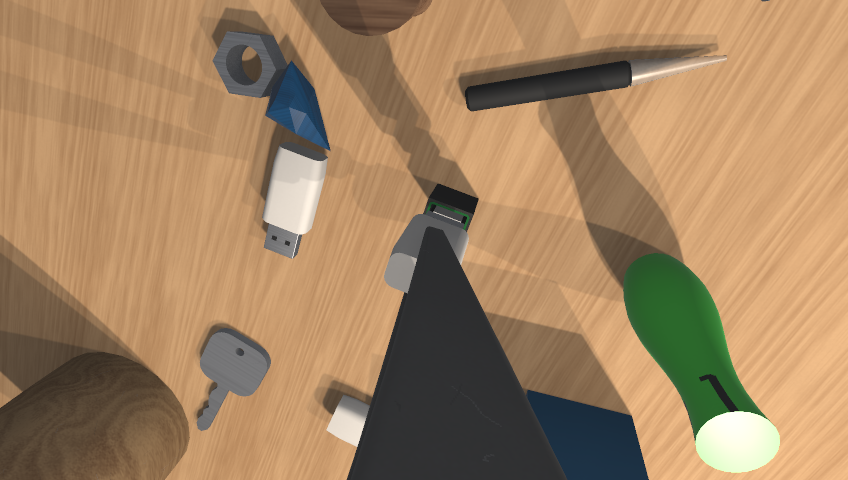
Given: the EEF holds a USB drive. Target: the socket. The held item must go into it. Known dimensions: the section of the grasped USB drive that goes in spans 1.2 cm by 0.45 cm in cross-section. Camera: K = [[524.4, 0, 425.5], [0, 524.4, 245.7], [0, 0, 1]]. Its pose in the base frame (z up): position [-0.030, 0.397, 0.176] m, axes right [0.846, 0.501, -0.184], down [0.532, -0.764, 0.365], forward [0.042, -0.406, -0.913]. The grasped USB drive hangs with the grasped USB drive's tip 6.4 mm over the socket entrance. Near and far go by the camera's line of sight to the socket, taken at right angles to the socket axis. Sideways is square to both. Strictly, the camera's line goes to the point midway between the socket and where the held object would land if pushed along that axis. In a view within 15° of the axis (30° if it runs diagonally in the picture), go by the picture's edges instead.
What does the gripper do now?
It's lined up and straight, so slide it straight in.

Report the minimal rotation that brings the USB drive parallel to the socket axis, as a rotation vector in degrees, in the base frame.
[0, 0, 0]

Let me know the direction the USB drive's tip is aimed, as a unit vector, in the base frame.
[0.00, 0.00, -1.00]
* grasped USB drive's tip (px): (444, 223)
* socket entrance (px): (447, 216)
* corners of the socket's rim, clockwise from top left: (431, 203), (467, 217), (462, 229), (427, 216)
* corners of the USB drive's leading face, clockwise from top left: (428, 209), (464, 223), (459, 236), (423, 222)
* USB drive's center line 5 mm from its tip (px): (441, 228)
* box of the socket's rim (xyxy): [427, 203, 467, 229]
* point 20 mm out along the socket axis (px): (436, 238)
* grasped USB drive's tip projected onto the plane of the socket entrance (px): (447, 216)
